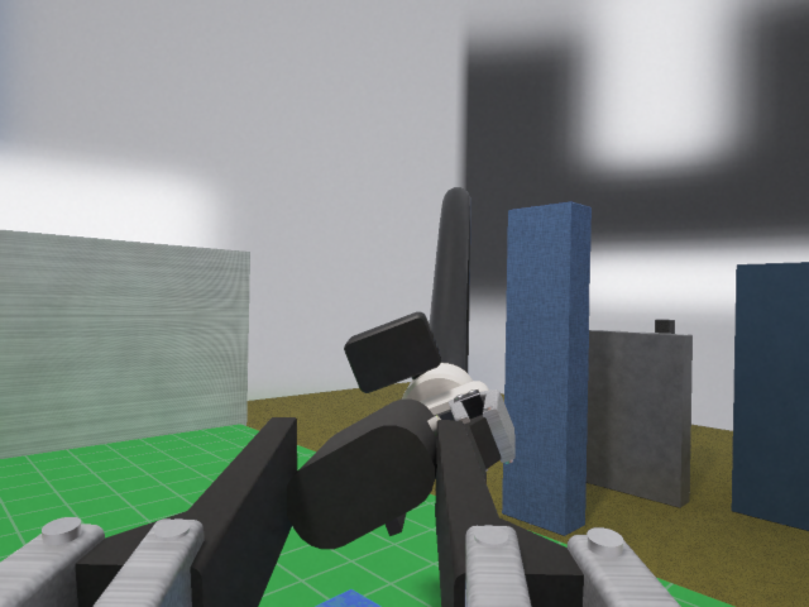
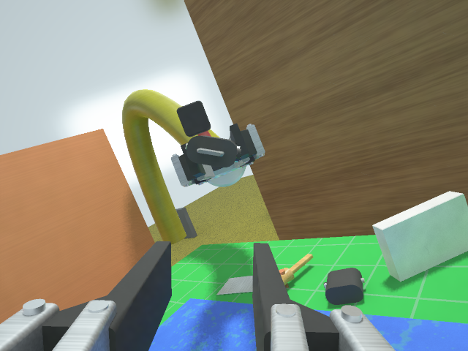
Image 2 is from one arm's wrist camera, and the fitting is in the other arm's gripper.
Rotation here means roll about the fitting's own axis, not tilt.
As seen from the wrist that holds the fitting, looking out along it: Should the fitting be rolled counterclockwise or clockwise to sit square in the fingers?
clockwise
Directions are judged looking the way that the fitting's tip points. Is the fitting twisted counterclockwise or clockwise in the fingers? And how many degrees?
counterclockwise, 31 degrees
